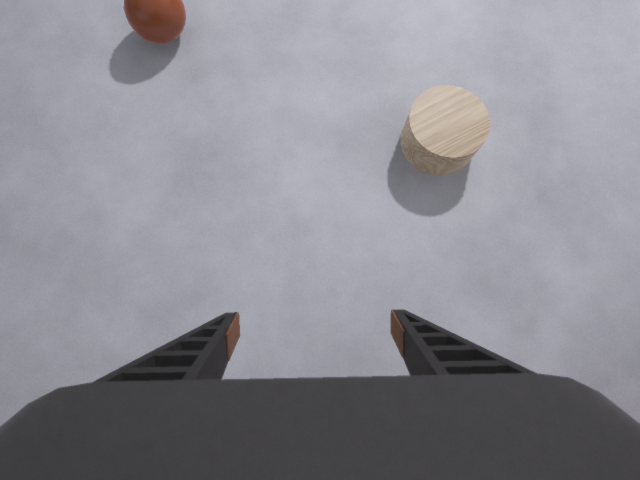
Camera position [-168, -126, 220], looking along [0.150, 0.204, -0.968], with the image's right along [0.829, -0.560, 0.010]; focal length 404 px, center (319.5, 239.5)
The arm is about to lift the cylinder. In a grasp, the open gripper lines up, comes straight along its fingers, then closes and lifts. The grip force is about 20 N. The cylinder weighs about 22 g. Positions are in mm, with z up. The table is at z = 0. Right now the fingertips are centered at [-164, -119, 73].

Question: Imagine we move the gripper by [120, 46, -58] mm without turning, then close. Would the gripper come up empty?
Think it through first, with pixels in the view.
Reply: Open fingertips: [398, 139] and [493, 138]
Their height above the table: 15 mm
Way in: clear.
The fingers overlap it by 12 mm from their tips.
Width at the pads: 43 mm
Once gripped, the pads press on it about 5° from head-on.
Weight: about 22 g
Center of mass: [443, 131]
The pads can hold that.
Answer: No.

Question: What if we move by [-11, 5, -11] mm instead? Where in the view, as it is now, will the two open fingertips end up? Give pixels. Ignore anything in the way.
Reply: [212, 331] and [353, 328]

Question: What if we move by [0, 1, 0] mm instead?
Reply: [238, 322] and [389, 319]

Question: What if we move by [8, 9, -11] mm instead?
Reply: [250, 294] and [388, 292]

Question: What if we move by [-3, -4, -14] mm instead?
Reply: [244, 338] and [383, 335]
